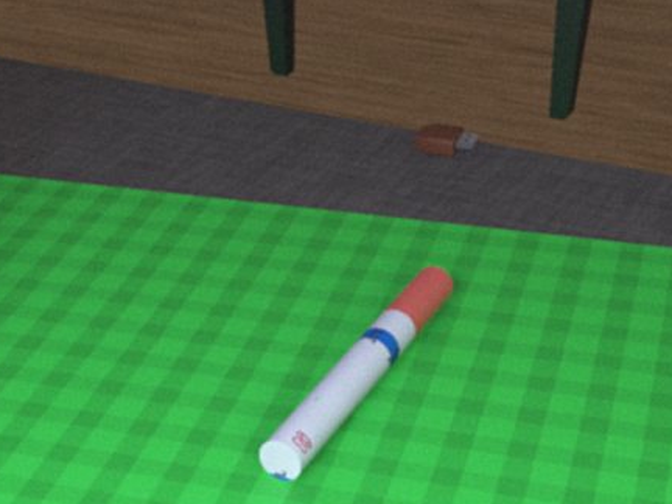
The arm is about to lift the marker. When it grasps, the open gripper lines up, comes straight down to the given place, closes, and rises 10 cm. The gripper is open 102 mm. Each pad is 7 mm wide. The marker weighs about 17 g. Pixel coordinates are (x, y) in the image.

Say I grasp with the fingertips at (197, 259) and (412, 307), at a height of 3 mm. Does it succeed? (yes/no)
no
